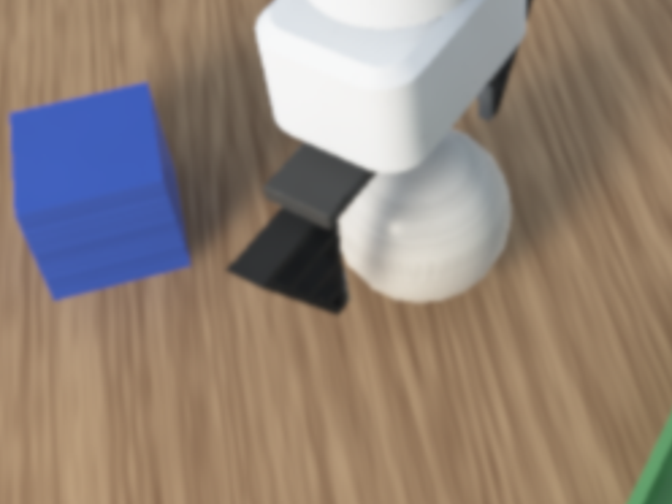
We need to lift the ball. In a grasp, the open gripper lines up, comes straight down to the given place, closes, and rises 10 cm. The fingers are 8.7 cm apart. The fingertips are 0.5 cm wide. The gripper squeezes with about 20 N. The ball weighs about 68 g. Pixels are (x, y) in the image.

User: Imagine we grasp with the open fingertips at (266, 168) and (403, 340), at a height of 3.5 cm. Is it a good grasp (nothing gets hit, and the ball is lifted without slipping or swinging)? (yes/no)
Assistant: no
